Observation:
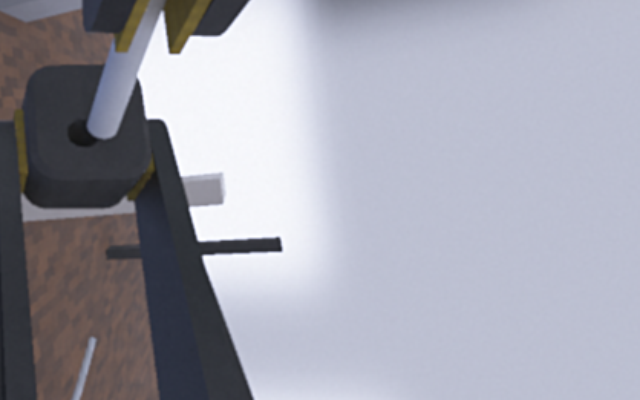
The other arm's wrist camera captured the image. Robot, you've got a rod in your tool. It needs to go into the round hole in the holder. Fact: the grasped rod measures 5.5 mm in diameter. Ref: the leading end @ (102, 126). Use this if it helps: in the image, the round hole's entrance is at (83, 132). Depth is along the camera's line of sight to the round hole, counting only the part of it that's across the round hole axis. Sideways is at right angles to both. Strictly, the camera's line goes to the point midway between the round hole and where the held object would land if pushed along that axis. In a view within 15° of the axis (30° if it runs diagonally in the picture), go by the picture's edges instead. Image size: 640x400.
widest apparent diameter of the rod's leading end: 30 px
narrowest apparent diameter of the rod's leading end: 22 px
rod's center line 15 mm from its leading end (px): (121, 71)
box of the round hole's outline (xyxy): [67, 119, 98, 146]
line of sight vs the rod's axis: 40°
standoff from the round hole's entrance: 1.7 mm
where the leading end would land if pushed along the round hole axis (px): (100, 130)
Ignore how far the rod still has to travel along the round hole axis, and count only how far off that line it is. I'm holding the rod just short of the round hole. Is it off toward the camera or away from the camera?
It's off away from the camera.
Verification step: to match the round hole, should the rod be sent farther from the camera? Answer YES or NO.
NO
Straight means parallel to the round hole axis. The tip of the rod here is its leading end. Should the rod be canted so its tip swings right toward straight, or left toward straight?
Left
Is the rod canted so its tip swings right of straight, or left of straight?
Right
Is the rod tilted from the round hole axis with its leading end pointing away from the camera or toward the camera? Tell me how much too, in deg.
toward, 10°
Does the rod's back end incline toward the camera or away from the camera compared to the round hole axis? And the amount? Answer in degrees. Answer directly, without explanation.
away, 10°
